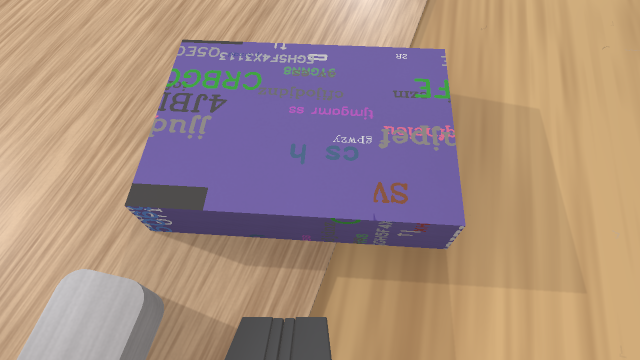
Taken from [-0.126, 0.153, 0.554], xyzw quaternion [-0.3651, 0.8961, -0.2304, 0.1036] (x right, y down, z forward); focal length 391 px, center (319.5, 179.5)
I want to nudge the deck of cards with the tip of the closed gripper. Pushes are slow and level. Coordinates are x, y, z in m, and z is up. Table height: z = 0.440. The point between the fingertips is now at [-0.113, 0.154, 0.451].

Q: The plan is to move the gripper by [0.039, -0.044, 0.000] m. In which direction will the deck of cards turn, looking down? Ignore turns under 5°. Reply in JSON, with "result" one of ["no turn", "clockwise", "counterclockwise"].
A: {"result": "no turn"}
